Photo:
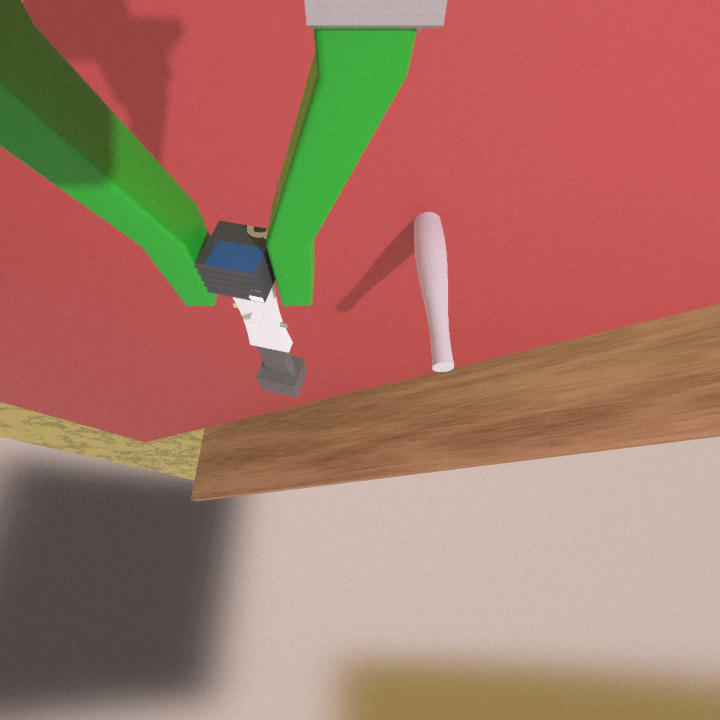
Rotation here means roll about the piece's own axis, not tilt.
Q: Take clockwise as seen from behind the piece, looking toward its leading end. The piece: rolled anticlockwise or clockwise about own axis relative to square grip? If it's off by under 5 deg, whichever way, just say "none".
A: Clockwise

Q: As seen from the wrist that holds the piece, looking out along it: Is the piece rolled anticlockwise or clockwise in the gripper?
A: Clockwise

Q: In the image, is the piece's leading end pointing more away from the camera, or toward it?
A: Away
